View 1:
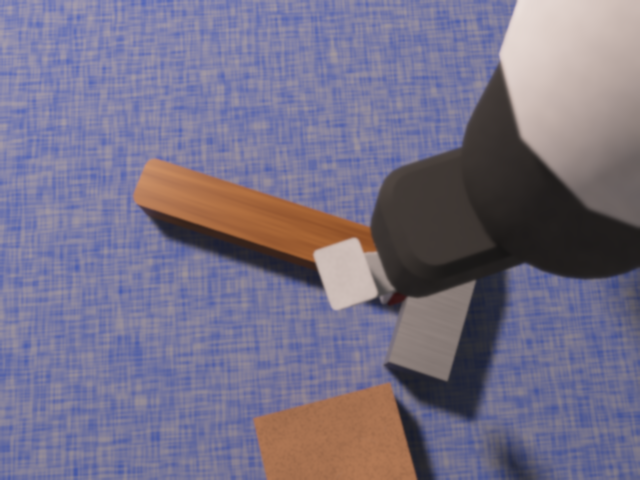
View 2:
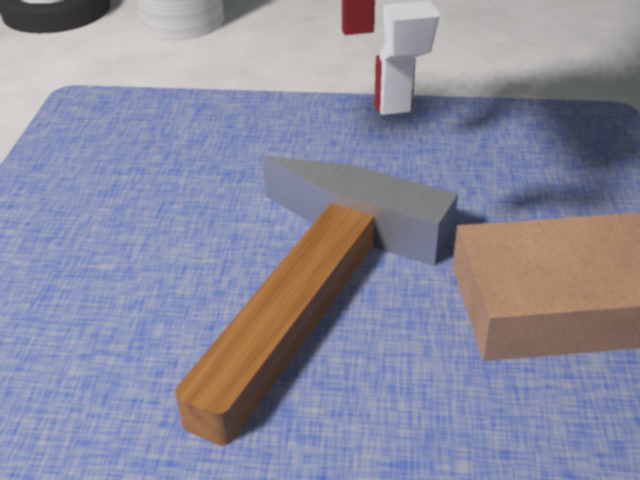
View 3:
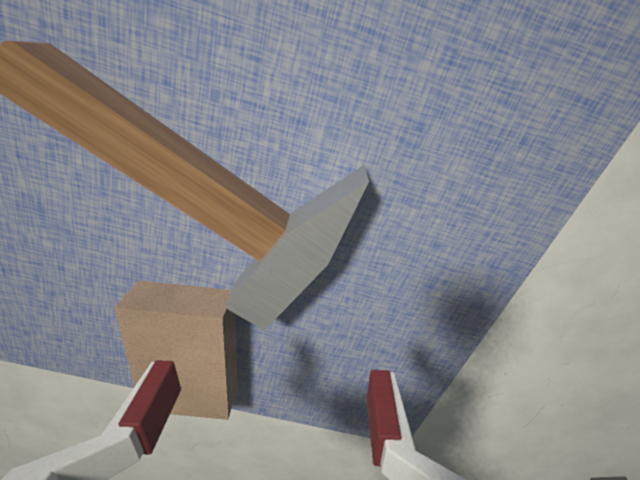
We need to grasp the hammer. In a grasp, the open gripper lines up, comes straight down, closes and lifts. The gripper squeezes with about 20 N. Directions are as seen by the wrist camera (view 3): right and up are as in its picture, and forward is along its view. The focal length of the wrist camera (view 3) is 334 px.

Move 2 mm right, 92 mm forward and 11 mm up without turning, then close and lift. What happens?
A finger hits the hammer on the way in.

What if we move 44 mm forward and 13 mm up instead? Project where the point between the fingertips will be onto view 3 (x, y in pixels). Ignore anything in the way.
(285, 318)

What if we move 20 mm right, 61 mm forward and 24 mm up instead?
(324, 290)

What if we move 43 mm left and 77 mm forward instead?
(218, 326)

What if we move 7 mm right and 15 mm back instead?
(286, 398)

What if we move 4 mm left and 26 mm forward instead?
(271, 355)
